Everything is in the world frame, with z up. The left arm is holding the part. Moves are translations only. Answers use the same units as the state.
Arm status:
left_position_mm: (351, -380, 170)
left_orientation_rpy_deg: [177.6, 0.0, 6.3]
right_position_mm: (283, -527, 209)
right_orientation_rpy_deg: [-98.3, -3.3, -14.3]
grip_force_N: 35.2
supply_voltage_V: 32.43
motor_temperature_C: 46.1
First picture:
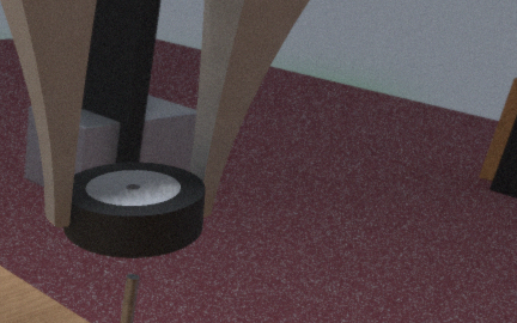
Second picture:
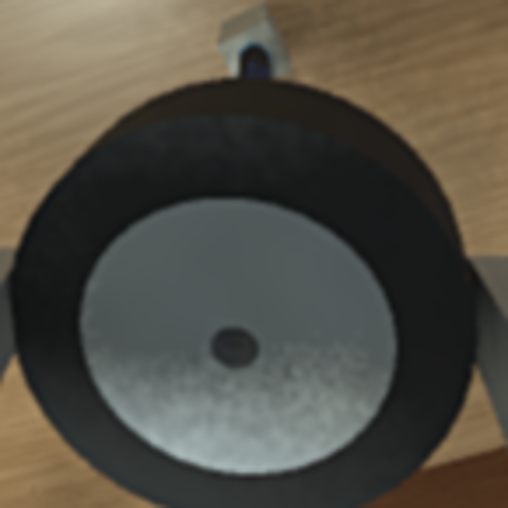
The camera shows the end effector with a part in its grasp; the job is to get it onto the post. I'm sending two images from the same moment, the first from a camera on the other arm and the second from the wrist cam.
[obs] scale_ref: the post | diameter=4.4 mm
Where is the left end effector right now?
(351, -380, 170)
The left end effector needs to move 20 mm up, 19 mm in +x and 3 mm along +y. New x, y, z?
(370, -377, 190)
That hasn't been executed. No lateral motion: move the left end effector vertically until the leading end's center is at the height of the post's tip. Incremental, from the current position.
(0, 0, -16)
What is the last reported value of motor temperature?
46.1 C
